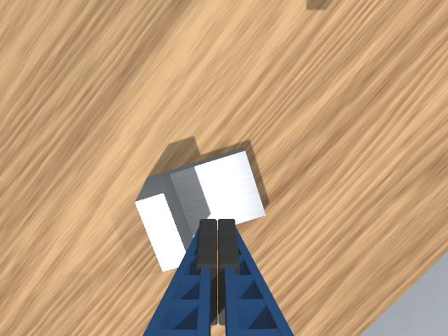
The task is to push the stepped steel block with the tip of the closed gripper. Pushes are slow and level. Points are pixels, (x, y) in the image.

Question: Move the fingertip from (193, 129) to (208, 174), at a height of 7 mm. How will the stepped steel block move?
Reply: It slides, and turns clockwise by about 20° (seen from above).
